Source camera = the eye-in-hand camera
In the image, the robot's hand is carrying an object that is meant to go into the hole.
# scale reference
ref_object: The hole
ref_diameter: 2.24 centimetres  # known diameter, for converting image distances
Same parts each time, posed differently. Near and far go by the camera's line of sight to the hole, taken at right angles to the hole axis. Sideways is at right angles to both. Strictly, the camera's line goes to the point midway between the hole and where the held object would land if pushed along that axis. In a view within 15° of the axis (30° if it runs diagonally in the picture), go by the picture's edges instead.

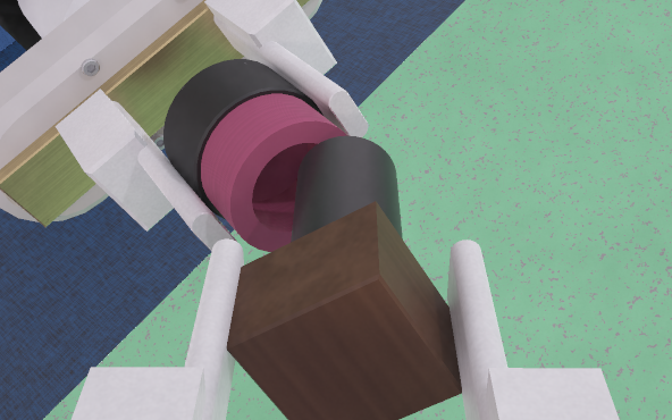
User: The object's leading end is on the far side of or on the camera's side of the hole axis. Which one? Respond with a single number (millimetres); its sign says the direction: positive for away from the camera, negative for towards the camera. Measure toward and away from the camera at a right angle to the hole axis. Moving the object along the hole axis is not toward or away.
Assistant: 3

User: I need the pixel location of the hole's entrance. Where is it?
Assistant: [297, 188]

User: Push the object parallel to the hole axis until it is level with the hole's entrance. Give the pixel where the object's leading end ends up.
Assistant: [330, 165]

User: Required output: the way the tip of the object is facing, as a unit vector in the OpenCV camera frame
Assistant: [0.00, -0.45, 0.89]

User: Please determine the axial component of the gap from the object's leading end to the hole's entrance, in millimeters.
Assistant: 7 mm

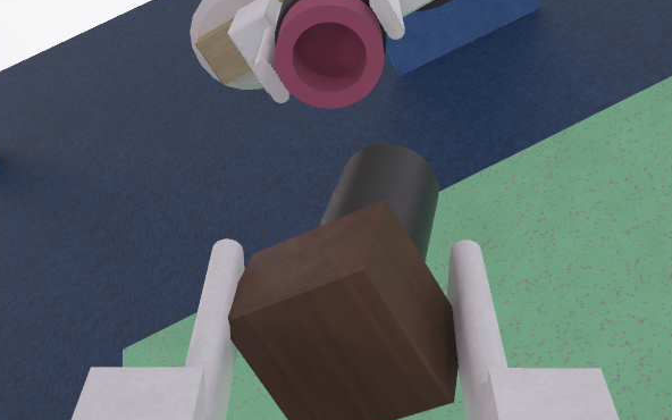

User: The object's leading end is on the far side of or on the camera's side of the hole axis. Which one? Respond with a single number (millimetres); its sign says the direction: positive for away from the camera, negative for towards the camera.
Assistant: 6

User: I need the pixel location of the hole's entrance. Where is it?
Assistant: [329, 57]

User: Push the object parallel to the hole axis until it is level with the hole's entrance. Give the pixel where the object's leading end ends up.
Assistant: [378, 74]

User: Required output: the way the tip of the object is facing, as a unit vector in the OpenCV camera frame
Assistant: [0.20, -0.39, 0.90]

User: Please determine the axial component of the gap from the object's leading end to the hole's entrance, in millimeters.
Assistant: 72 mm

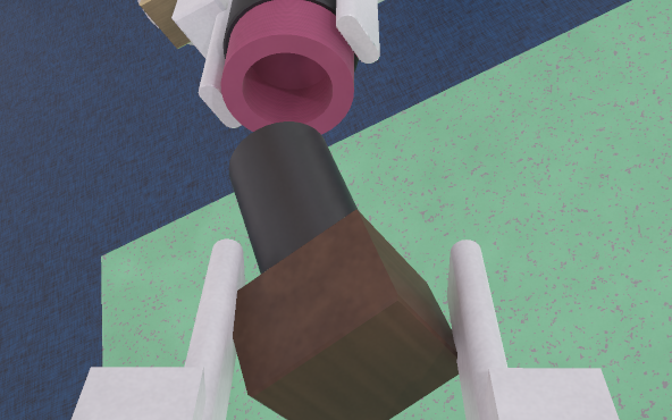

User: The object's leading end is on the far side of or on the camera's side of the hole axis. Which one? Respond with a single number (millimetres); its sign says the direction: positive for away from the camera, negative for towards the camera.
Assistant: -3

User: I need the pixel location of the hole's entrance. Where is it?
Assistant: [287, 90]

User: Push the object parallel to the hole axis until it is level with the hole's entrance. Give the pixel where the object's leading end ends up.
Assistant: [287, 80]

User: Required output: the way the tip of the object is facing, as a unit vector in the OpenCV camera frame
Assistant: [-0.32, -0.57, 0.76]

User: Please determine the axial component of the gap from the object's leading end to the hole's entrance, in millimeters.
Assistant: 30 mm

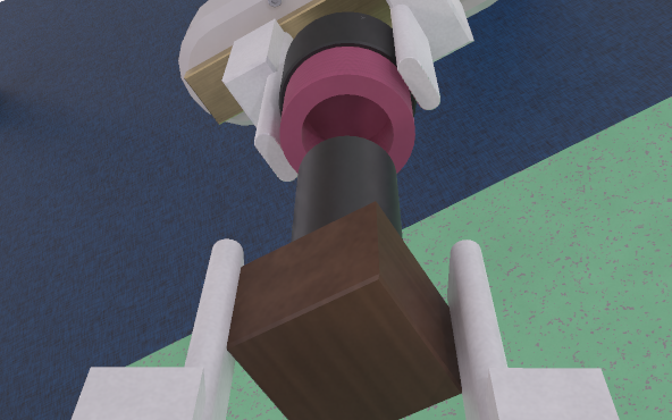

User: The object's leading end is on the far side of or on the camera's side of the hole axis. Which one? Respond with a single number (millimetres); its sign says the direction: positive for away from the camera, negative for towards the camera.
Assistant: 0

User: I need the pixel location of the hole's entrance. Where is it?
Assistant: [347, 135]

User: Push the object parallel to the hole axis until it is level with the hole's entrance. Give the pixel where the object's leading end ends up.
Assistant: [347, 135]

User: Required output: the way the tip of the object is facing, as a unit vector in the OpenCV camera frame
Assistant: [0.00, -0.45, 0.89]

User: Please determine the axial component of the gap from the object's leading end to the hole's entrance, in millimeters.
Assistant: 19 mm

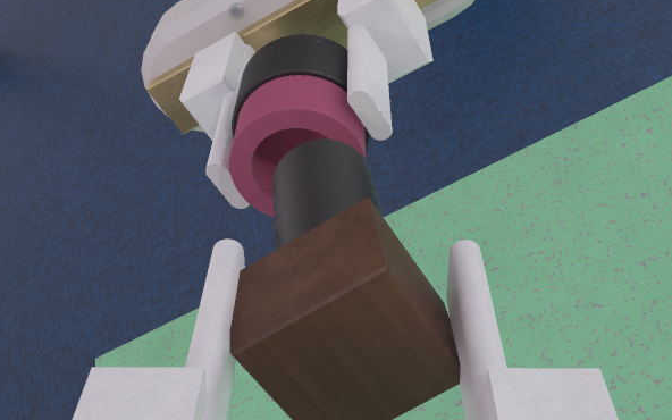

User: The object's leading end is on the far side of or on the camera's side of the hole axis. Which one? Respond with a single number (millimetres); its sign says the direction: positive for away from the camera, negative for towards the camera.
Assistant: -7

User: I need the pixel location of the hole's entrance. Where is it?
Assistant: [297, 167]

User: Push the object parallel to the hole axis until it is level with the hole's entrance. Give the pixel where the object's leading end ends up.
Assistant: [323, 146]

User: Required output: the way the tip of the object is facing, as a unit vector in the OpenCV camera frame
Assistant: [-0.12, -0.43, 0.90]

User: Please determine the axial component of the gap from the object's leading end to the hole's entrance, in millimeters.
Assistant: 15 mm

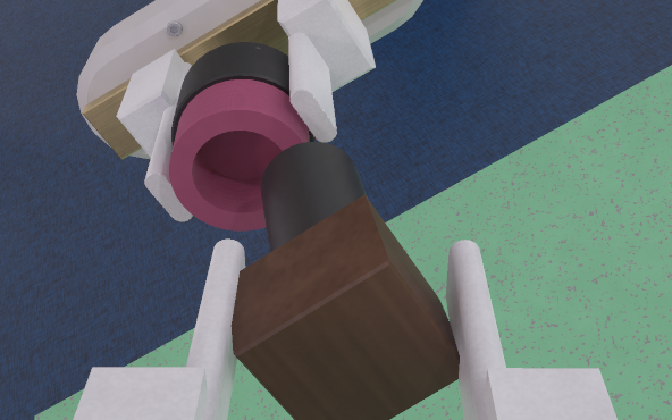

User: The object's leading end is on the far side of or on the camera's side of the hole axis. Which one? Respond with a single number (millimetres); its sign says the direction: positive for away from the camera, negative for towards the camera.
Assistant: -3

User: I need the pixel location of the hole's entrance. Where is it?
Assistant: [240, 172]

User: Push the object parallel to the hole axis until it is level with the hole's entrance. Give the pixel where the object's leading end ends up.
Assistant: [308, 161]

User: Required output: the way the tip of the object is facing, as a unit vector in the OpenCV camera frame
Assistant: [-0.18, -0.41, 0.90]

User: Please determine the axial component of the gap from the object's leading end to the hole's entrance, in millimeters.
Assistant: 11 mm

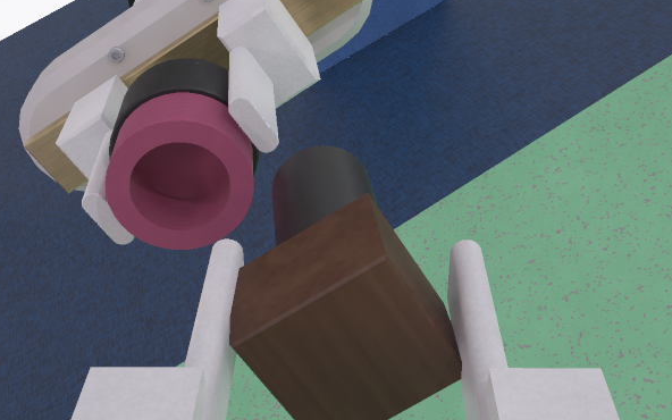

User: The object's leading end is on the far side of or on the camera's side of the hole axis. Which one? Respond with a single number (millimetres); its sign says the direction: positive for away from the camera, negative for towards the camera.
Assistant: -1

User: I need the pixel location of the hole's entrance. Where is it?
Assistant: [180, 187]

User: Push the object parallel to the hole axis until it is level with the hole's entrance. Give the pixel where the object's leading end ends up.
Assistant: [318, 177]

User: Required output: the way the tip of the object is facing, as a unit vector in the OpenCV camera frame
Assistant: [-0.13, -0.38, 0.92]

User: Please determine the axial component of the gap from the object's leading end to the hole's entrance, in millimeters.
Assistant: 6 mm
